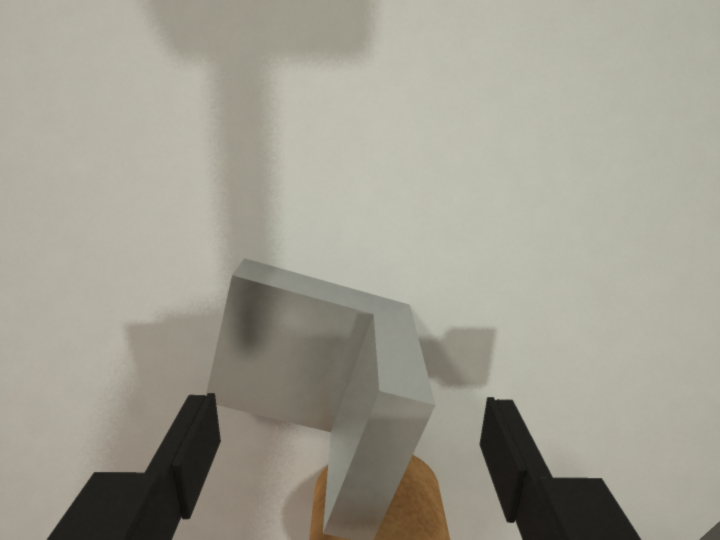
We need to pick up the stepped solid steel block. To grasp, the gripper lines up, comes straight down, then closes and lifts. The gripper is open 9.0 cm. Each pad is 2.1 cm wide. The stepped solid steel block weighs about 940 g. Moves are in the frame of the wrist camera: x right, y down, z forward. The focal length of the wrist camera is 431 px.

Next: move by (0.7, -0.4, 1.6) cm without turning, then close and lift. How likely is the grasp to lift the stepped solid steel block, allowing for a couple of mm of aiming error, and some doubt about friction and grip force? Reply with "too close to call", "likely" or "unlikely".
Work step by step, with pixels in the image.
Open fingertips: (250, 392) and (488, 396)
Their height above the table: 2.9 cm
Way in: clear.
The fingers overlap it by 3.5 cm from their tips.
Width at the pads: 2.2 cm
Once gripped, the pads press on it head-on.
Weight: about 940 g
Center of mass: (330, 376), 1.7 cm horizontally from the middle of where it's gripped
The pads can hold that.
Answer: likely

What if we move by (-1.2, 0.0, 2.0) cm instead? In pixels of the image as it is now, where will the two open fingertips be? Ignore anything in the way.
(204, 399) and (437, 402)
